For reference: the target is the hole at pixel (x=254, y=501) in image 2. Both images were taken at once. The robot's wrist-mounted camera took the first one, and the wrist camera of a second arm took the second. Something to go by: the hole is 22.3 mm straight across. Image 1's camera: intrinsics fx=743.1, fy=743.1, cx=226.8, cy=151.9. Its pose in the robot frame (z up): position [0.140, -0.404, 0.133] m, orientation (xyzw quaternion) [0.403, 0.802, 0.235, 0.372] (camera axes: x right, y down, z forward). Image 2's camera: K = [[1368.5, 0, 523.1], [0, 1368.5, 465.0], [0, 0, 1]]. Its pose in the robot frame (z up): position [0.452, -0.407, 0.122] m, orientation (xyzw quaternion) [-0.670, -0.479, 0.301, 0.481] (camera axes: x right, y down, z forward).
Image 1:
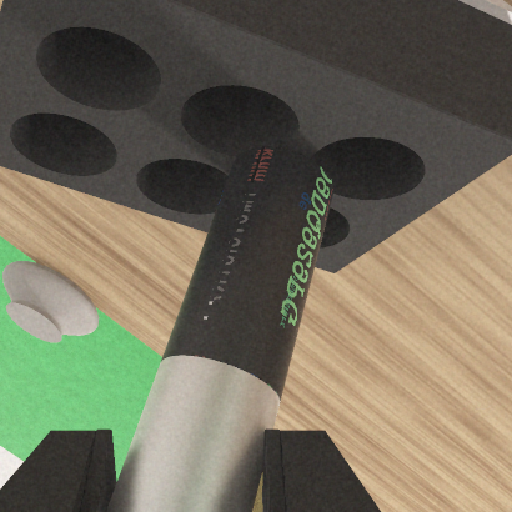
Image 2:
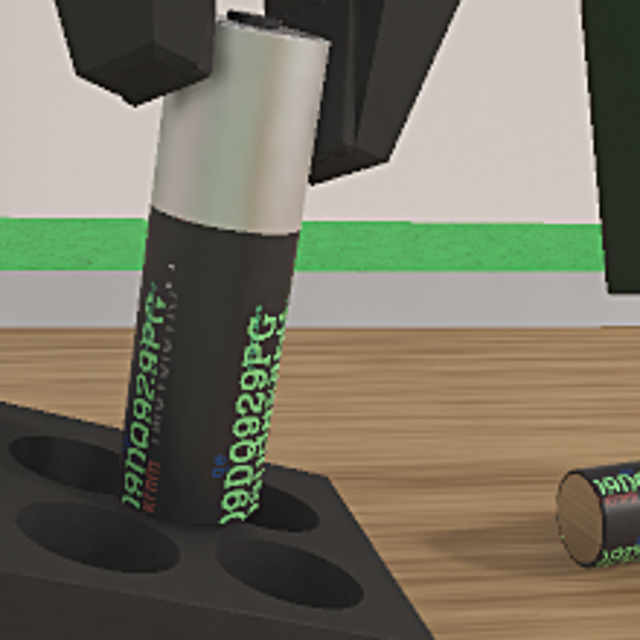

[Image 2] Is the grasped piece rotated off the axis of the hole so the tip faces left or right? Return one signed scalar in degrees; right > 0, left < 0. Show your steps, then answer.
Tip at x=187, y=498
50 mm back along its center line: x=232, y=170
If it were straight, that would be at x=288, y=183
The difference has a component of 56.0 px left
At about 7.25 px/mm, that's 56.0 / 7.25 = 7.7 mm
Its back end leans asin(7.7 / 50) = 9° that way, so its tip points right
Answer: 9
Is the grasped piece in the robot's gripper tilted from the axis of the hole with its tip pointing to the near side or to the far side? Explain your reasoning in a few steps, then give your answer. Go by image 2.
If it were straight, the grasped piece would be seen about 71° from end-on
It's seen about 68° from end-on
Its back end leans 71 - 68 = 3° to the near side, so its tip points to the far side
Answer: Far side
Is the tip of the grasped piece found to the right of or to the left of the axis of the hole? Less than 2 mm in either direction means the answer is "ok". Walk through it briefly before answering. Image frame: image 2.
Tip at x=187, y=498, hole at x=254, y=501
Gap along the axis ≈ 1.7 mm
Pushed straight in, it lands at x=184, y=508
Its miss has a component of 64.5 px left
Scale that way ≈ 6.48 px/mm
Offset = 64.5 / 6.48 = 10.0 mm
Answer: Left
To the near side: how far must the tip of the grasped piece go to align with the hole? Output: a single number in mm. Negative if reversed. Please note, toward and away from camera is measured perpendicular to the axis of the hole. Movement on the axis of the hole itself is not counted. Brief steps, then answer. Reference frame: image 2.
Image 2: tip at x=187, y=498, hole at x=254, y=501
Image 1: tip at x=282, y=179, hole at x=366, y=170
Let g be the gap along the axis, d the offset away from image 2's camera, and s the offset to the right in image 2
s ≈ -10.0 mm
In image 2 it looks -2.6 mm out along the axis: 0.95 g + 0.31 d + 0.01 s = -2.6
In image 1 it looks -16.5 mm across the axis (right is positive): 0.74 d + 0.68 s = -16.5
Solving: g = 1.6 mm, d = -13.1 mm
Answer: -13.1
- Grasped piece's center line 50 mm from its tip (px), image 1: x=207, y=421
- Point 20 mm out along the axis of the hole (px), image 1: x=363, y=262
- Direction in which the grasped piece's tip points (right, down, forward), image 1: [0.29, -0.76, 0.58]
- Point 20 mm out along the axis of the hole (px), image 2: x=292, y=388
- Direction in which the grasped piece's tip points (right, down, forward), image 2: [-0.21, 0.93, 0.32]
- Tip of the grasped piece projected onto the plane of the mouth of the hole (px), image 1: x=283, y=172
